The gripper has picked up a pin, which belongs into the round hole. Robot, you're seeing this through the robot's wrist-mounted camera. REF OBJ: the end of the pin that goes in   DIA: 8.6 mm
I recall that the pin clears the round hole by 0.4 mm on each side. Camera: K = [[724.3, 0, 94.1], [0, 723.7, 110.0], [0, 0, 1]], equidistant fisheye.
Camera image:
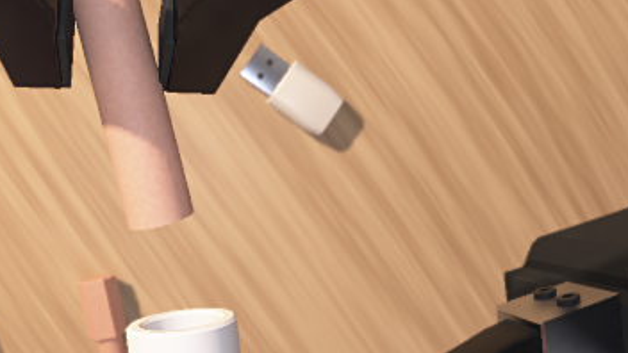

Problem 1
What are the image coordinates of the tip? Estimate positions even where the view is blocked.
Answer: [161, 219]

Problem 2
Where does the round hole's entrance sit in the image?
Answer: [181, 320]

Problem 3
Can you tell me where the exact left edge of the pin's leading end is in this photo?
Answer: [129, 227]

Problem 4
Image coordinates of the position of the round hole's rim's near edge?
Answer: [182, 328]

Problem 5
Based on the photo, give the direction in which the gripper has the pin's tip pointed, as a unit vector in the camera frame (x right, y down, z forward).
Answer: [0.25, 0.97, 0.02]

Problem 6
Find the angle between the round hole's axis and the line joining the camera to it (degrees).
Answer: 78.1 degrees

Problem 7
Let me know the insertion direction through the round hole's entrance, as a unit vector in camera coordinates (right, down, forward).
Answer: [0.13, 0.99, -0.09]

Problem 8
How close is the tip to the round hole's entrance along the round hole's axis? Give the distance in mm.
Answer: 11.8 mm

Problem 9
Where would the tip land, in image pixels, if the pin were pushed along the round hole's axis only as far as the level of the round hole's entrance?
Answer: [172, 309]

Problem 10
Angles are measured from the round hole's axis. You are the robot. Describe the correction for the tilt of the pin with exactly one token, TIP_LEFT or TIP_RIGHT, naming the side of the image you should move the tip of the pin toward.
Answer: TIP_LEFT

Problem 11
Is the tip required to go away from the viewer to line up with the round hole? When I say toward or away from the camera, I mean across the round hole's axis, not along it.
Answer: No

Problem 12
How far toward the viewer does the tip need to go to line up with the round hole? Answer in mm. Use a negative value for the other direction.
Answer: 7.4

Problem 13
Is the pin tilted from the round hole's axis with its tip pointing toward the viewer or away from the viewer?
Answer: Away
